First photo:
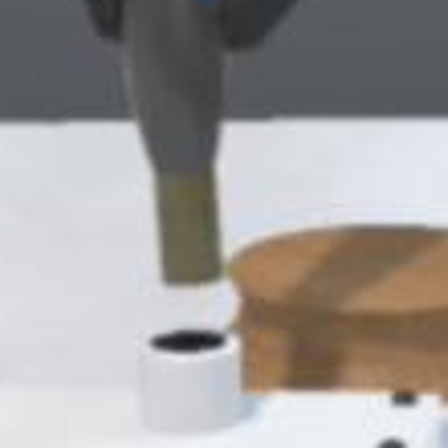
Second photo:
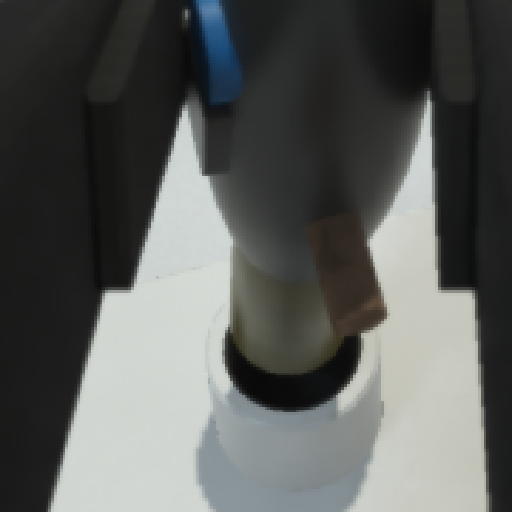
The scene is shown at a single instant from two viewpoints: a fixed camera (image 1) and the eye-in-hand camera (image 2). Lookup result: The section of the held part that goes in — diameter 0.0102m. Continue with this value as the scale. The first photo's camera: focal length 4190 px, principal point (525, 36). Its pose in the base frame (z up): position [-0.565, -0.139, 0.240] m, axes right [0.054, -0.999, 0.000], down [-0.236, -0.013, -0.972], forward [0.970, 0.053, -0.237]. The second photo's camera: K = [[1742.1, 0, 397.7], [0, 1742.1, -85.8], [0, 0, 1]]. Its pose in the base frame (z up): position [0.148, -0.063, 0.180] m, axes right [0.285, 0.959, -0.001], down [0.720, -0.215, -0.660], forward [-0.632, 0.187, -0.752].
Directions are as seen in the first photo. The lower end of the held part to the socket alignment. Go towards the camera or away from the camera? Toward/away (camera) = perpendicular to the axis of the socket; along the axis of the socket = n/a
Towards
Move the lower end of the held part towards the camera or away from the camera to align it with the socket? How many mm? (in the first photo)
Towards, 2.3 mm
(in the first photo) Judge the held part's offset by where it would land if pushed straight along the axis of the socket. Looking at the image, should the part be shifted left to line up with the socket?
Yes
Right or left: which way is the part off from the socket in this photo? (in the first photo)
It's off to the right.
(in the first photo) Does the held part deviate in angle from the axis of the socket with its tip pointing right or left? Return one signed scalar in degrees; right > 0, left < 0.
3.5
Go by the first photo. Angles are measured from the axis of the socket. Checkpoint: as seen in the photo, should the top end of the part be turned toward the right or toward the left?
right
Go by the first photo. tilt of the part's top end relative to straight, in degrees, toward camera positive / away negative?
-5.8°
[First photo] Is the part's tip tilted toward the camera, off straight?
Yes.
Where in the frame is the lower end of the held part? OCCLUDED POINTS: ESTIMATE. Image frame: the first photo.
(193, 281)
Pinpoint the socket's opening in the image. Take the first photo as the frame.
(188, 341)
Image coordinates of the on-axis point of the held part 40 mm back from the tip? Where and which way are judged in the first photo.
(172, 34)
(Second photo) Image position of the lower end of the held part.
(288, 320)
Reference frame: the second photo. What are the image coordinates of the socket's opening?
(292, 346)
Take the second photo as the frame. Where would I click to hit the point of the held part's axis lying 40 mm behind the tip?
(314, 76)
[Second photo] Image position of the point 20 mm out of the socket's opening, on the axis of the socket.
(281, 232)
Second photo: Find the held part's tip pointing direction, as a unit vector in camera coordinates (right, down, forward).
[-0.10, 0.61, 0.79]
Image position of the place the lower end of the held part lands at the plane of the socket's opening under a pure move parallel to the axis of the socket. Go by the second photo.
(293, 371)
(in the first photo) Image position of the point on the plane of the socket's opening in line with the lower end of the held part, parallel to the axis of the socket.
(194, 337)
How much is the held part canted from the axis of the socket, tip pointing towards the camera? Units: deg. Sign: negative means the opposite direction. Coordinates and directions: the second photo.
-4.5
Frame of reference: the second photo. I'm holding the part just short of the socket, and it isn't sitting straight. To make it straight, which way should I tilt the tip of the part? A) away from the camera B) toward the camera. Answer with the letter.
B
